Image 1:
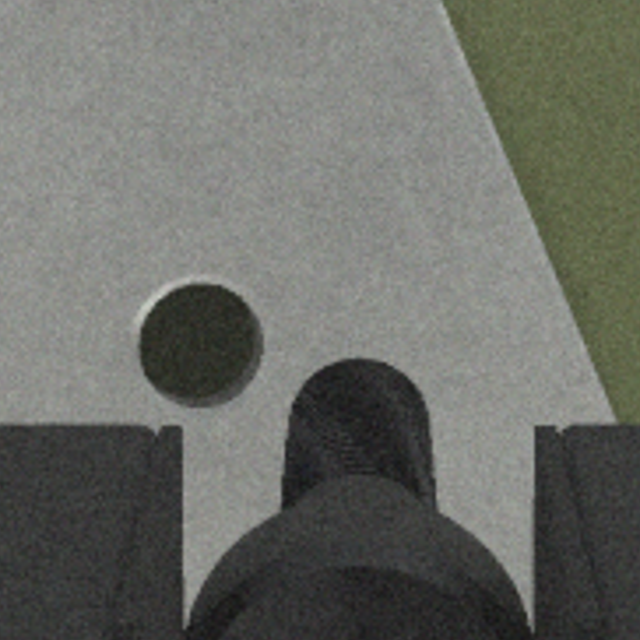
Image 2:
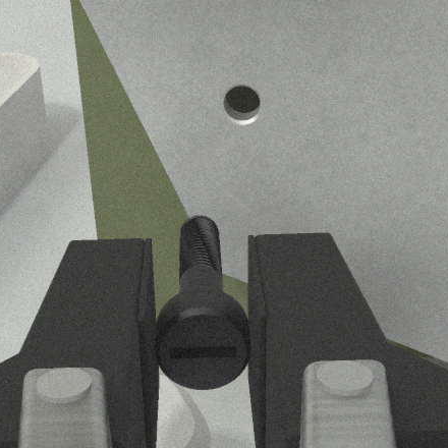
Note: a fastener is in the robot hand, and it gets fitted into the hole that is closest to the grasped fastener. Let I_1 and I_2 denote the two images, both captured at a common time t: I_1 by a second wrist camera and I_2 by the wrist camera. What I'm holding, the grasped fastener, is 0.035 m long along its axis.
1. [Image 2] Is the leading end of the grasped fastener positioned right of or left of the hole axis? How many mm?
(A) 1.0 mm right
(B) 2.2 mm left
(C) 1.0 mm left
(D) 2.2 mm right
C
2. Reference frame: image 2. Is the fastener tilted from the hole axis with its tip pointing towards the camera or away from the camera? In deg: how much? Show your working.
Tip at (199, 232)
30 mm back along its center line: (202, 332)
If it were straight, that would be at (164, 354)
The difference has a component of 28.7 px towards the camera
At about 6.34 px/mm, that's 28.7 / 6.34 = 4.5 mm
Its rear end leans asin(4.5 / 30) = 9° that way, so its tip points away from the camera
Answer: away, 9°
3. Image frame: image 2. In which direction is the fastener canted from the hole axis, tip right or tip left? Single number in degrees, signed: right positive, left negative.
-7
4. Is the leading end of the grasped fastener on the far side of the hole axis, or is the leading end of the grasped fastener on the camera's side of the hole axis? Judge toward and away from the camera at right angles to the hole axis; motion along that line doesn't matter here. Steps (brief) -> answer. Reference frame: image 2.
Tip at (199, 232), hole at (241, 104)
Gap along the axis ≈ 43.7 mm
Pushed straight in, it lands at (232, 116)
Its miss has a component of 13.3 px away from the camera
Scale that way ≈ 4.96 px/mm
Offset = 13.3 / 4.96 = 2.7 mm
Answer: far side
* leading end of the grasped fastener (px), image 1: (358, 424)
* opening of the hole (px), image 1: (202, 347)
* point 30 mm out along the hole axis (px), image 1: (274, 430)
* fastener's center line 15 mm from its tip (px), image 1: (358, 532)
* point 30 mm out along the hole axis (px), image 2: (221, 177)
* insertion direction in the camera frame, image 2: [0.16, -0.57, 0.81]
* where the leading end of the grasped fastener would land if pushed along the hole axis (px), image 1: (232, 304)
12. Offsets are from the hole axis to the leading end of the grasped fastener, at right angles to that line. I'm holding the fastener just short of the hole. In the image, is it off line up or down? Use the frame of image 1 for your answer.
up
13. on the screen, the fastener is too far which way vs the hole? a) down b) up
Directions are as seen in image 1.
b
